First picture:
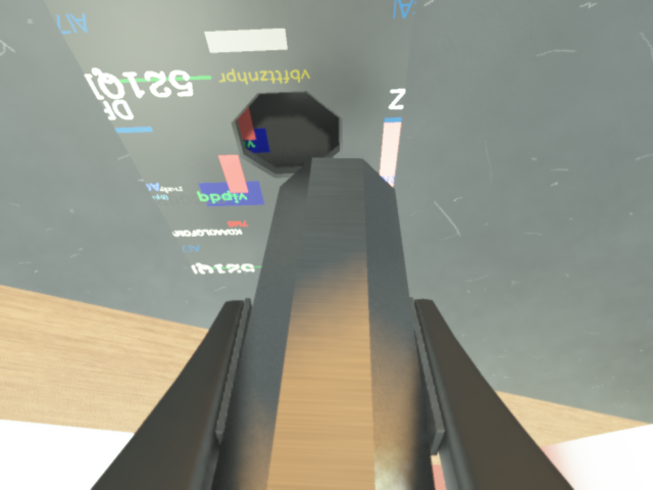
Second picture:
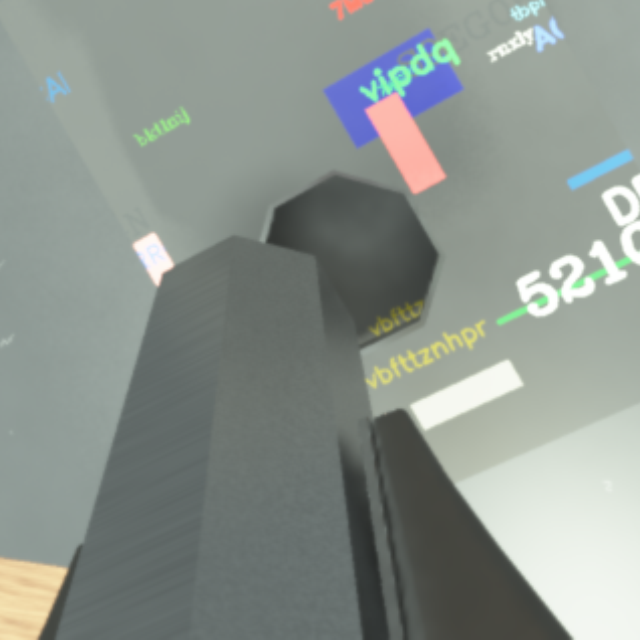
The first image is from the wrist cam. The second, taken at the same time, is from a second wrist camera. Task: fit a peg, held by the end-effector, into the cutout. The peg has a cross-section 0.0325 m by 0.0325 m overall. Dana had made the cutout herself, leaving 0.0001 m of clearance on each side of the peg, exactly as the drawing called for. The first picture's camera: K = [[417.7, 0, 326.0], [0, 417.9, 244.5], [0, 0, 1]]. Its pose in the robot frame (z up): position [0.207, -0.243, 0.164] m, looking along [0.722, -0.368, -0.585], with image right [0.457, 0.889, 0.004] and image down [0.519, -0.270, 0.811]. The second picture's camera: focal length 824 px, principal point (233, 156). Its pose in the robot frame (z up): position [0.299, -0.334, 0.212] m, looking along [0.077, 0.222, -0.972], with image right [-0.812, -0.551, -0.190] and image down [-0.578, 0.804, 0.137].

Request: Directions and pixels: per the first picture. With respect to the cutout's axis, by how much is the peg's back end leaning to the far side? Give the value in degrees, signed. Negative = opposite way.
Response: -12
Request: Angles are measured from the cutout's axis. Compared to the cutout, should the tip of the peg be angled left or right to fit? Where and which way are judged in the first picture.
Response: Left.
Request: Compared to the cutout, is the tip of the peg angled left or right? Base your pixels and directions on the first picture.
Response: Right.
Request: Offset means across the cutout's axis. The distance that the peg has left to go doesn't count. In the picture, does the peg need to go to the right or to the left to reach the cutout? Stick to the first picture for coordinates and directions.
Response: It needs to go to the left.
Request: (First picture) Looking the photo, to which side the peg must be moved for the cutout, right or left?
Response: Left
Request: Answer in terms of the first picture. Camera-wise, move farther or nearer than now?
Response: Nearer
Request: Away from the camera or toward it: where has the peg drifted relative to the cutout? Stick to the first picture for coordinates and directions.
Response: Away from it
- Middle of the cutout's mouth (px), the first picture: (289, 139)
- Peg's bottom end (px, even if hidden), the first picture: (336, 205)
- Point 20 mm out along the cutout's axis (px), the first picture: (285, 183)
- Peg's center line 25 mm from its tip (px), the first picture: (334, 265)
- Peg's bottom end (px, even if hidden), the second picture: (248, 330)
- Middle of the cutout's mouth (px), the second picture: (346, 265)
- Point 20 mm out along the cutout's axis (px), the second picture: (339, 296)
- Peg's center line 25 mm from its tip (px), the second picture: (243, 421)
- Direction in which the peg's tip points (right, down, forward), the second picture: [0.04, -0.30, 0.95]
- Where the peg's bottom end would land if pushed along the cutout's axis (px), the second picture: (270, 284)
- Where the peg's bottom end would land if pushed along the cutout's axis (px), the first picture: (335, 145)
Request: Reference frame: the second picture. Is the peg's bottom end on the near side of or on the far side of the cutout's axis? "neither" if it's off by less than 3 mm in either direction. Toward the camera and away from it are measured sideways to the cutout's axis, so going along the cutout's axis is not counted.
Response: Far side
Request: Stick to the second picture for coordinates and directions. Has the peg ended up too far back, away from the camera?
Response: Yes
